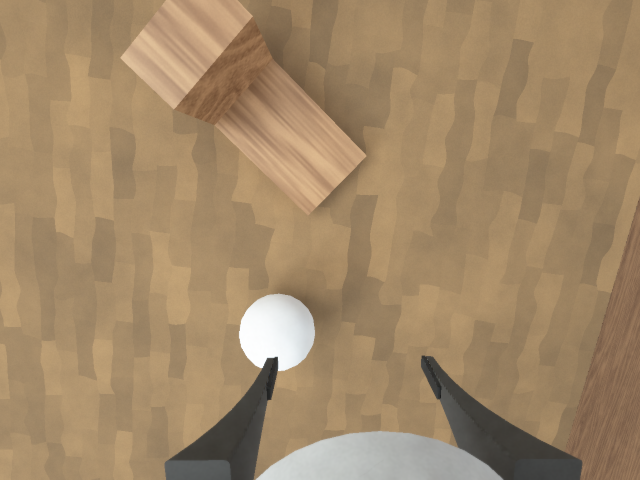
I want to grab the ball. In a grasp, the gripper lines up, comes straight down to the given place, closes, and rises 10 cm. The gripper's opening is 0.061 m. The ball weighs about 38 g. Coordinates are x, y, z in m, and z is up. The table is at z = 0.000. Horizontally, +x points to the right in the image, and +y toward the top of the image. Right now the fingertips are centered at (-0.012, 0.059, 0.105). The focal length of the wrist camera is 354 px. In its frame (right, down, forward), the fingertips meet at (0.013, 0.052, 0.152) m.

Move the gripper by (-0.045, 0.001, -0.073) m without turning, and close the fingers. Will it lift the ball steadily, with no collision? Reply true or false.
false

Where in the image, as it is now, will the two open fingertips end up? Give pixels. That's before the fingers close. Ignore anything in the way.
(222, 298) and (318, 297)

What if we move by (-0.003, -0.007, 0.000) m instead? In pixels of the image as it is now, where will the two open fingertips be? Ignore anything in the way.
(271, 376) and (413, 375)

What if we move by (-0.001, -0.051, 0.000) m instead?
(278, 462) and (412, 461)

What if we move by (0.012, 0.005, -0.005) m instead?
(307, 346) and (446, 344)

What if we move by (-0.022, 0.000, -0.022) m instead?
(238, 337) and (362, 336)
